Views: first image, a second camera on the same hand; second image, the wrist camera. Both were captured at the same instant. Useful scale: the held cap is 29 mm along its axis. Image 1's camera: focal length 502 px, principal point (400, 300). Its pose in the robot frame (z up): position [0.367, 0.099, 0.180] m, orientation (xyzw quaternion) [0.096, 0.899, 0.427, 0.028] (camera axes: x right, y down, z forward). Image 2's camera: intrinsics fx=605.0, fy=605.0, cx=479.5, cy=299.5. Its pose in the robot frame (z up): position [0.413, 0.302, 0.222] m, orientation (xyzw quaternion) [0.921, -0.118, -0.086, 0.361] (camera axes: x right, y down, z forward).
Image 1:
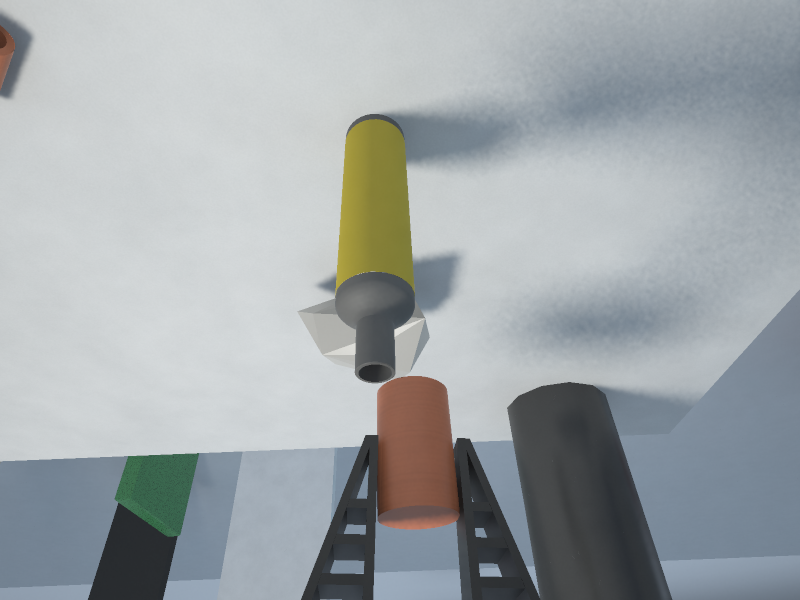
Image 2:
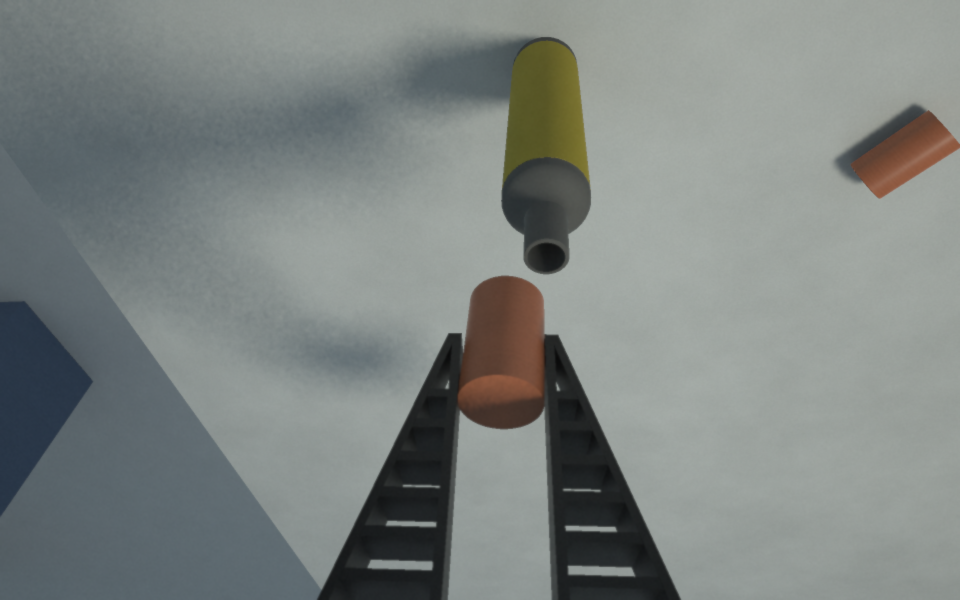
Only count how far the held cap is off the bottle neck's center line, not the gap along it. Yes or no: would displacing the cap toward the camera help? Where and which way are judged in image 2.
Yes
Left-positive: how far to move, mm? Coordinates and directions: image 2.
-9 mm
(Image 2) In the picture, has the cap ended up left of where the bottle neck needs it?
Yes
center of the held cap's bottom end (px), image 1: (412, 393)
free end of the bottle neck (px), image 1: (375, 373)
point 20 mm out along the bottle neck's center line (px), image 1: (375, 444)
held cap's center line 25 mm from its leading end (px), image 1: (417, 496)
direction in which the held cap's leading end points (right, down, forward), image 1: [-0.03, -0.78, 0.63]
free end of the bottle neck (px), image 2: (546, 257)
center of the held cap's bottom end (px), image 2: (507, 303)
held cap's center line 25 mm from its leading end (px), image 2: (501, 385)
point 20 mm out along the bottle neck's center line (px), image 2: (546, 316)
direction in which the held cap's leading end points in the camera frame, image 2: [0.08, -0.68, 0.73]
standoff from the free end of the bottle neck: 9 mm
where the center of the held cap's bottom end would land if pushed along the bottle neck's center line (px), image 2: (508, 276)
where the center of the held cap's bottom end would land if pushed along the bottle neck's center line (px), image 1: (410, 360)
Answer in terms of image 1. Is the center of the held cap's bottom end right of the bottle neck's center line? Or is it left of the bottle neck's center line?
right
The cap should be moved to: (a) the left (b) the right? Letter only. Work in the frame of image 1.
a
